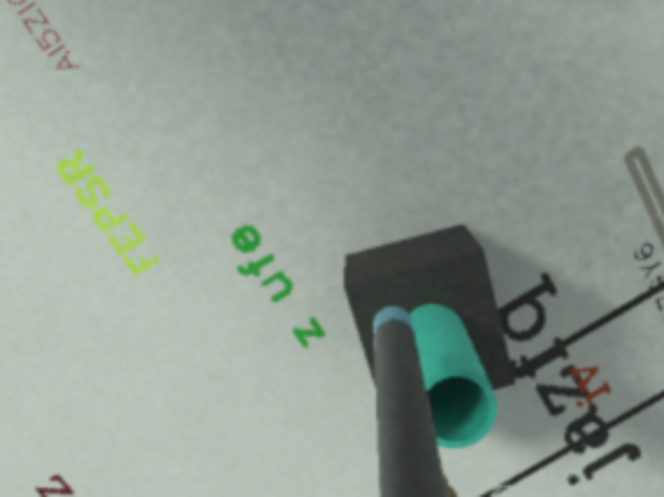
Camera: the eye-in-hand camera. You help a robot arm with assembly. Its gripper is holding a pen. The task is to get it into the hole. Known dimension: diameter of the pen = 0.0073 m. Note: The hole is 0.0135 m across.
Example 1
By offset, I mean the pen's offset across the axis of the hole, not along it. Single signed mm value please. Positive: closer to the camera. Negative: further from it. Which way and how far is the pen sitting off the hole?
19
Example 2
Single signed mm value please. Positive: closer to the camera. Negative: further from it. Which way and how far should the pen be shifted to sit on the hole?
-19
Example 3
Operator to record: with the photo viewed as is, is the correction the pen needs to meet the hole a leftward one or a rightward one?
Rightward
